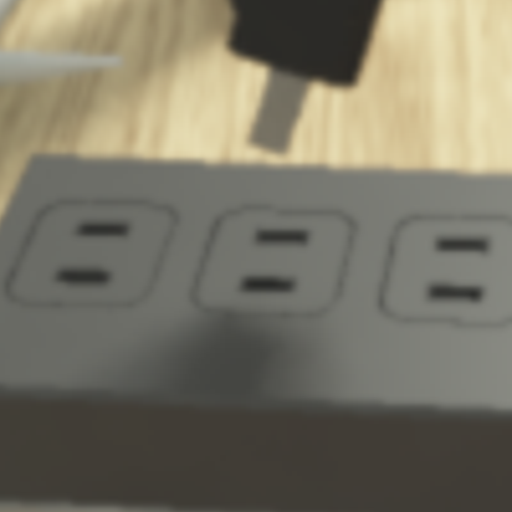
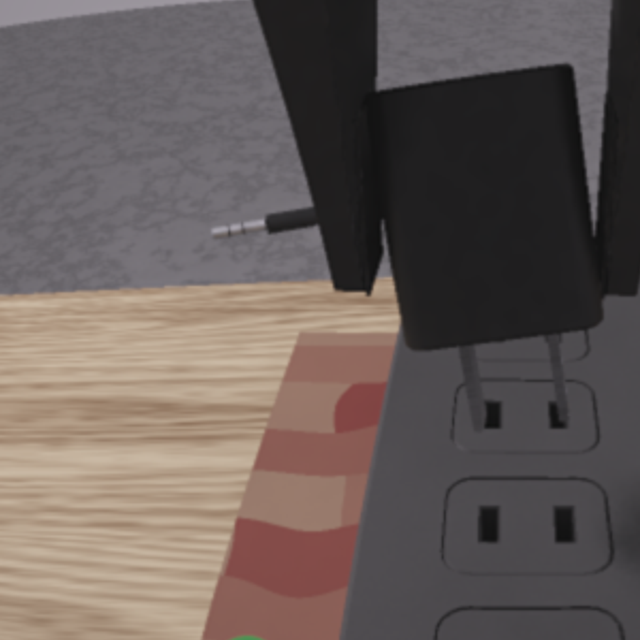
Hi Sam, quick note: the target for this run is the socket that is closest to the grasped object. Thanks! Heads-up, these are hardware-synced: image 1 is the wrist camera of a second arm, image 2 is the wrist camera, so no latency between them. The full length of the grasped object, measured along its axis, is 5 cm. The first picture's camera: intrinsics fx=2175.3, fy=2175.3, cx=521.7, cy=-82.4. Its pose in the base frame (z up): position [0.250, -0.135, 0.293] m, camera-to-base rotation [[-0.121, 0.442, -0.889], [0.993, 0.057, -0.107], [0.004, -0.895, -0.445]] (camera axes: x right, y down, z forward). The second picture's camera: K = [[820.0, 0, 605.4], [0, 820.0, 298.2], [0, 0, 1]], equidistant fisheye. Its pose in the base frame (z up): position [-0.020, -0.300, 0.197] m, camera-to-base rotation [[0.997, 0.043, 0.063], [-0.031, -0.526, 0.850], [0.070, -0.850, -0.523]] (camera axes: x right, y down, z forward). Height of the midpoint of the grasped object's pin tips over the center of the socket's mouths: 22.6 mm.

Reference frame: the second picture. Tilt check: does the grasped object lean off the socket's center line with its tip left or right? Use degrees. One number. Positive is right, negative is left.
9
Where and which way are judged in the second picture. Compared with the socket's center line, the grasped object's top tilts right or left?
Left
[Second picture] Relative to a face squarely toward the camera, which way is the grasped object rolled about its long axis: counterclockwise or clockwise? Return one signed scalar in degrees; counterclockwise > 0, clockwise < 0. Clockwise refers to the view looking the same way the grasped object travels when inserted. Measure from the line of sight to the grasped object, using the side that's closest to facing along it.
-5
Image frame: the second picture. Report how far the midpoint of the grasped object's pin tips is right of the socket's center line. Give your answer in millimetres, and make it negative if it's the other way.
-0.9
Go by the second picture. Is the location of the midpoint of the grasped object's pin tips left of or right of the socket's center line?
Left
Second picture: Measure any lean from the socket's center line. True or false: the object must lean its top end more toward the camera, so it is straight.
True
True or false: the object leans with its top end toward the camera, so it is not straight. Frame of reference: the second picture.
False
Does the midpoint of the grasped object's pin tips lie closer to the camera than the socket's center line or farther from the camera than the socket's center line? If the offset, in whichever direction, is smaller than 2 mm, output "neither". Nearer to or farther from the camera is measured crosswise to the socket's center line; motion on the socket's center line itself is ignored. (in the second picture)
neither
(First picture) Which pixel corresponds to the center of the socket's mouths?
[275, 260]
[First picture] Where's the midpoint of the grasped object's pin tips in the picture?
[273, 133]
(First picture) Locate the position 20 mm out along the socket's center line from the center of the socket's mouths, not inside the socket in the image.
[268, 151]
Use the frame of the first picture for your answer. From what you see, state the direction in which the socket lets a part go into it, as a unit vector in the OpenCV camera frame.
[0.00, 0.90, 0.45]
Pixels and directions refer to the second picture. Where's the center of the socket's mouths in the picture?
[527, 523]
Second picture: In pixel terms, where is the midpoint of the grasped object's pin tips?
[522, 419]
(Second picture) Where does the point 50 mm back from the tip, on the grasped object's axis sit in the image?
[471, 80]
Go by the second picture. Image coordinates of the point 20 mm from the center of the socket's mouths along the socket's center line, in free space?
[528, 435]
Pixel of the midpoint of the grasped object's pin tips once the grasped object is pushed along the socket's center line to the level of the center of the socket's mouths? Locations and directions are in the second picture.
[521, 521]
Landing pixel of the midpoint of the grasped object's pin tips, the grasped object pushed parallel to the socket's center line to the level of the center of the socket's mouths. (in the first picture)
[279, 256]
